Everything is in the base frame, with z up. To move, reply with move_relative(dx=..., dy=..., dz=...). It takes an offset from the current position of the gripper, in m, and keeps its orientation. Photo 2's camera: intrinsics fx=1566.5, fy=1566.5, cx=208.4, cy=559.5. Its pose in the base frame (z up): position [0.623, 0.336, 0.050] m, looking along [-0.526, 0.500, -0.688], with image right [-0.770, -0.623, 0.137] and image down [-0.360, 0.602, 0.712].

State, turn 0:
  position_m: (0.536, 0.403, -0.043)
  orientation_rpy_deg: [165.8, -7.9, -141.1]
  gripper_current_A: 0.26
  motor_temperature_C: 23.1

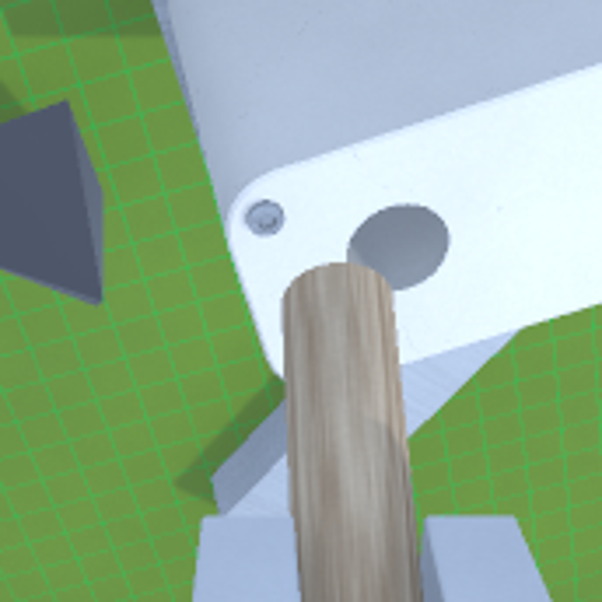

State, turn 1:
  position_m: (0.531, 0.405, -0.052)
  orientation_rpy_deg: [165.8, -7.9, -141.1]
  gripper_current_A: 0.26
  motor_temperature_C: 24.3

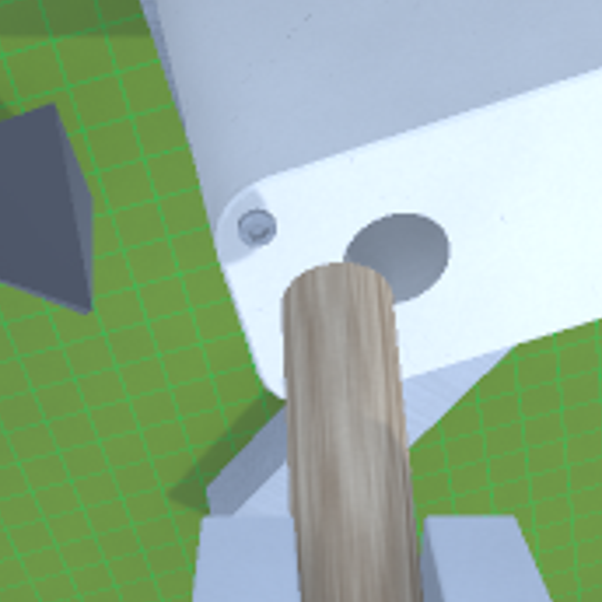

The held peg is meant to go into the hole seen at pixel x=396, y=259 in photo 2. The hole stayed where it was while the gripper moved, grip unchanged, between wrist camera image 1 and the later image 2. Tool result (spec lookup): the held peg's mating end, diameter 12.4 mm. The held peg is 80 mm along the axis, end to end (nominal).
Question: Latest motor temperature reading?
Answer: 24.3 C

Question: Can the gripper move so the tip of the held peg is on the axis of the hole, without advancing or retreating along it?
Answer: move_relative(dx=-0.012, dy=-0.002, dz=0.000)

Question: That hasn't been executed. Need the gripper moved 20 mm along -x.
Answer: move_relative(dx=-0.020, dy=0.000, dz=0.000)

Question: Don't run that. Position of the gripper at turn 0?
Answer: (0.536, 0.403, -0.043)
